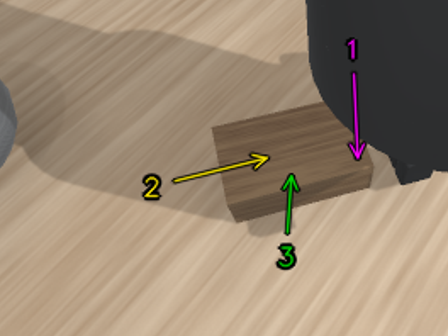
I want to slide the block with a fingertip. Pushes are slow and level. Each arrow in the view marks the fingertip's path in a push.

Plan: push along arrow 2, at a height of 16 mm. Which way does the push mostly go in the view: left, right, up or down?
right

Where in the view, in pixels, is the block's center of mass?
(292, 158)

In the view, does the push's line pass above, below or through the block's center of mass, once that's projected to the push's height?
Through it

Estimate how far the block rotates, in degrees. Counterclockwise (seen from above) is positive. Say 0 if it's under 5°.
0
